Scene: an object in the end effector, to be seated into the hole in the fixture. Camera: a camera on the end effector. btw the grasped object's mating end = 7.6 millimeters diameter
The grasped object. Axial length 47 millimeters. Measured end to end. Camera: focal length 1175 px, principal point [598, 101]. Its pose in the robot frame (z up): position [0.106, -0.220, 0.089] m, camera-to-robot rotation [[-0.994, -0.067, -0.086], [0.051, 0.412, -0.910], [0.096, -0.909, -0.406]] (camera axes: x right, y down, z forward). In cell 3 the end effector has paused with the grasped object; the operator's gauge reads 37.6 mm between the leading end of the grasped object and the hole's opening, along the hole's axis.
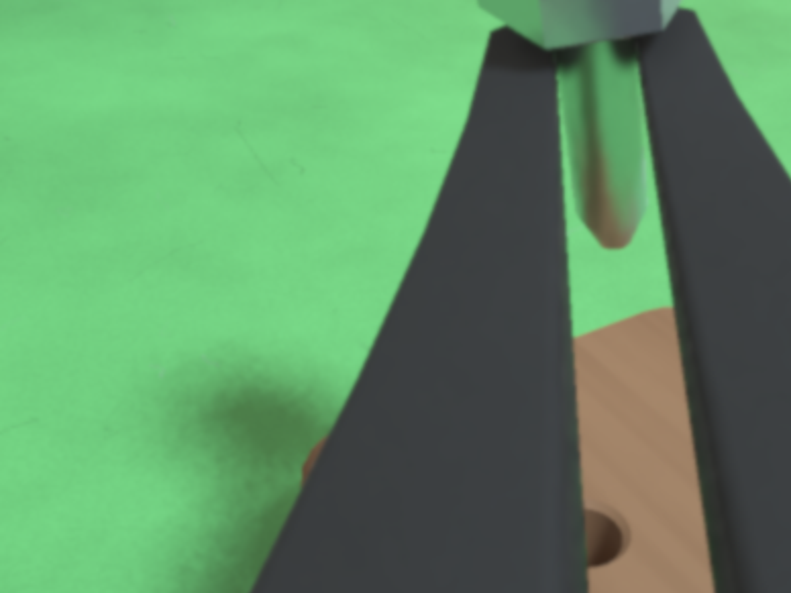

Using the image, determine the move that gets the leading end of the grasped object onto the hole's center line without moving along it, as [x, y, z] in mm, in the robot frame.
[-0.1, 2.9, 0.0]
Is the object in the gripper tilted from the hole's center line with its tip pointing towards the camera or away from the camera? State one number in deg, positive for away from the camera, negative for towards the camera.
11
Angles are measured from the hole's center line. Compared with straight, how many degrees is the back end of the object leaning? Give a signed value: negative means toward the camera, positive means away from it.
-11°
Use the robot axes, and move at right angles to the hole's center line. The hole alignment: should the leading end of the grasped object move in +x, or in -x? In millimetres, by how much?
0 mm
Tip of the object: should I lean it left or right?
Left.
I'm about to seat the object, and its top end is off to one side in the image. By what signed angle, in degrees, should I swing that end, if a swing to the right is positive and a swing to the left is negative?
10°
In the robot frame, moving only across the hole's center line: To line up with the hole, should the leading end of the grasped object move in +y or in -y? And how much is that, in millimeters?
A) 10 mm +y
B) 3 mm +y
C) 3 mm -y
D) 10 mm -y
B
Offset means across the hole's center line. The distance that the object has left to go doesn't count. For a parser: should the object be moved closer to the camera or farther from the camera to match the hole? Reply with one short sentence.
It should be moved closer to the camera.
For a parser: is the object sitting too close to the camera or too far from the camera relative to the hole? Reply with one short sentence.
It is too far from the camera.
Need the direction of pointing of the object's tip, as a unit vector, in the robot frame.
[-0.19, -0.17, -0.97]
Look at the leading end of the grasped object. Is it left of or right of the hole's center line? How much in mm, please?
0 mm
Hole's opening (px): [584, 531]
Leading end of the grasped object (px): [614, 237]
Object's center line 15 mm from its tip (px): [602, 121]
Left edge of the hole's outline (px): [544, 526]
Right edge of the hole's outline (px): [623, 536]
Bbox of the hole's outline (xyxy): [544, 503, 623, 562]
